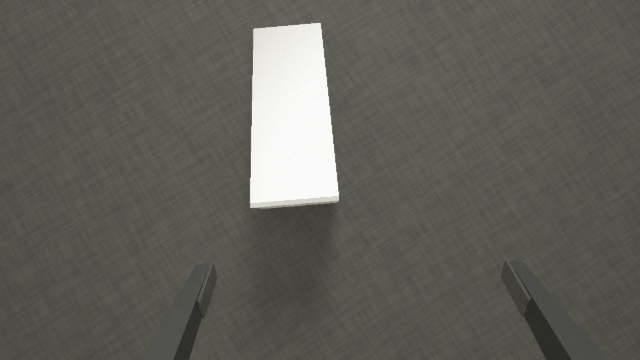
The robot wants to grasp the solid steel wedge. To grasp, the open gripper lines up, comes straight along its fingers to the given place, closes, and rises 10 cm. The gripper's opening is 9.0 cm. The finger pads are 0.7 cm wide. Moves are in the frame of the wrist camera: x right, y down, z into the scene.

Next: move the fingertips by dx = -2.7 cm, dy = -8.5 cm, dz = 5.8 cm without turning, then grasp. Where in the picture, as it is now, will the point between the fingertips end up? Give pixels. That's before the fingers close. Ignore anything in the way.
(286, 55)

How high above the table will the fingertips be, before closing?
3.8 cm

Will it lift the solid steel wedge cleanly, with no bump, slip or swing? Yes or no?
No
